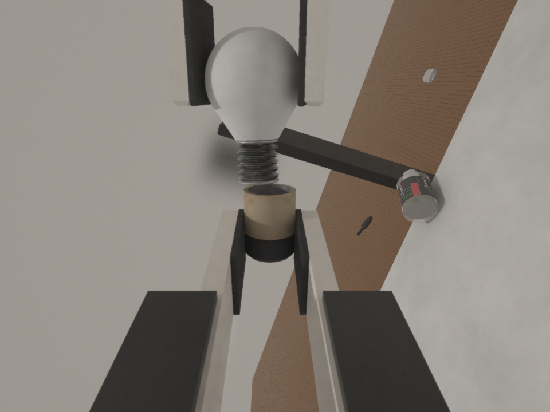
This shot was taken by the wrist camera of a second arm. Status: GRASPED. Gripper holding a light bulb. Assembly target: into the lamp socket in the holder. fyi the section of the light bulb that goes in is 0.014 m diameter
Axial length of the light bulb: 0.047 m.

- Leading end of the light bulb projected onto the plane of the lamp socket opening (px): (259, 191)
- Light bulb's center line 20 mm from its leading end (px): (256, 120)
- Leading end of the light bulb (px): (258, 181)
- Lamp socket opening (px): (269, 189)
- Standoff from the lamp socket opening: 3.2 mm
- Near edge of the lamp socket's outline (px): (270, 195)
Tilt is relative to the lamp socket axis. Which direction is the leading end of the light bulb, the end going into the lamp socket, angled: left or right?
right
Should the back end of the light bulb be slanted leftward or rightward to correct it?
It should be slanted rightward.
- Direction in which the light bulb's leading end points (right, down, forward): [0.04, 0.97, 0.23]
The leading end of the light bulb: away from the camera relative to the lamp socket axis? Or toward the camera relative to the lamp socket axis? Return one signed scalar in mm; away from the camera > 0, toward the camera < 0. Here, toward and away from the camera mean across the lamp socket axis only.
-2.4
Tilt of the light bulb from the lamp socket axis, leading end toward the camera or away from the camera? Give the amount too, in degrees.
4° toward
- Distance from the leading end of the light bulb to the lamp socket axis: 4.3 mm
